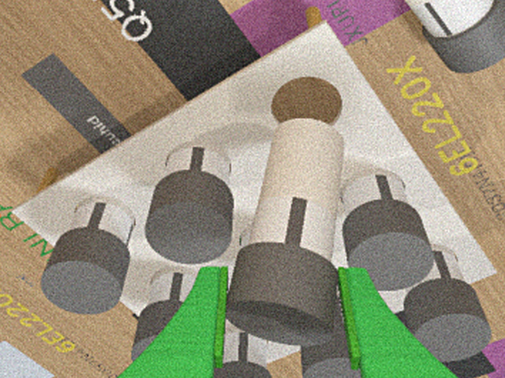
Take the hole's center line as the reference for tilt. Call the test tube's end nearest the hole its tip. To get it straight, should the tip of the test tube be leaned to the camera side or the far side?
Lean it 15° to the far side.

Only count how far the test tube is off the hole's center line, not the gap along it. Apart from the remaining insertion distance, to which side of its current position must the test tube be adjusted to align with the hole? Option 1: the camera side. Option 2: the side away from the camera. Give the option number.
1

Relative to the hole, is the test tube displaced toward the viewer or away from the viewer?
Away from the viewer

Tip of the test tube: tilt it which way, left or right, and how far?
14° to the left

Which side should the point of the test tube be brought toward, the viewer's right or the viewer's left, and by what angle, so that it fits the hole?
The viewer's left, 14°
